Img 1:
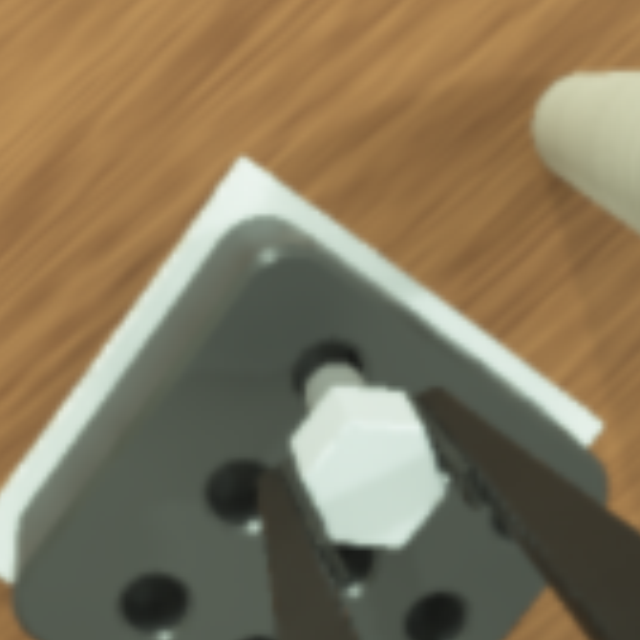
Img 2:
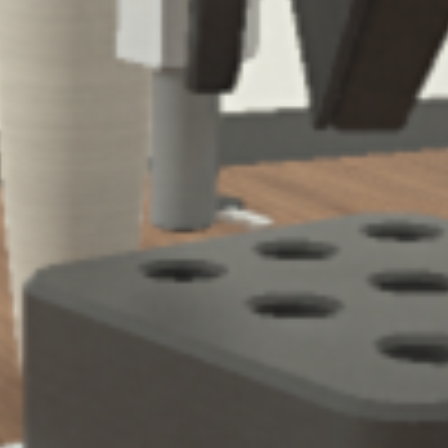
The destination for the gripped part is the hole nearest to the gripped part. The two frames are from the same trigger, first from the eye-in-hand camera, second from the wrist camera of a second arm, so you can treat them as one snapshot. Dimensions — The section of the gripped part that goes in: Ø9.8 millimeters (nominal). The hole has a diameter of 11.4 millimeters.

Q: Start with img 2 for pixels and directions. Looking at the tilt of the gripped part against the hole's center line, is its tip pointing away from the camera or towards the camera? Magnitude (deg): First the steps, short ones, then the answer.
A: If it were straight, the gripped part would be seen about 78° from end-on
It's seen about 74° from end-on
Its tail end leans 78 - 74 = 4° towards the camera, so its tip points away from the camera
=> away, 4°

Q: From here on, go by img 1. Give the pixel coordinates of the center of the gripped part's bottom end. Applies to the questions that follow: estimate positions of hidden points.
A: (335, 392)

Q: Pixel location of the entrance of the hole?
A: (331, 378)

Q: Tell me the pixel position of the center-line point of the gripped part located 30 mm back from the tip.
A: (364, 459)

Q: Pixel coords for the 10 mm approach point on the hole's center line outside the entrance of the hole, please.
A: (344, 396)

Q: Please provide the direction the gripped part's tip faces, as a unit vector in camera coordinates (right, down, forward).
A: [0.10, -0.28, 0.96]

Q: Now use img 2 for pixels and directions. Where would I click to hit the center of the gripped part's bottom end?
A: (182, 224)

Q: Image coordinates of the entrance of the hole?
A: (181, 269)

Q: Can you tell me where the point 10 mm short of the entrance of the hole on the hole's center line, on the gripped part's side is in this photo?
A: (183, 203)

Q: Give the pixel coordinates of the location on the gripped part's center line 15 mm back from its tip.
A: (185, 123)

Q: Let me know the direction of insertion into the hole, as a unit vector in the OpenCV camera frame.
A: [0.03, 0.94, 0.33]

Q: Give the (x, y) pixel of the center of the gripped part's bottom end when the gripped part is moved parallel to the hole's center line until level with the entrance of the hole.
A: (181, 271)

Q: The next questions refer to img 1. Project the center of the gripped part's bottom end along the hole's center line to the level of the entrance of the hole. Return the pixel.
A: (326, 379)

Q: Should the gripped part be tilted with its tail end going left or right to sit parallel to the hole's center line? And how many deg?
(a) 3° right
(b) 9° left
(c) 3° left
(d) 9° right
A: a

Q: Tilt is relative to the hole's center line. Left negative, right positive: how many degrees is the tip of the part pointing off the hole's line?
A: 3°
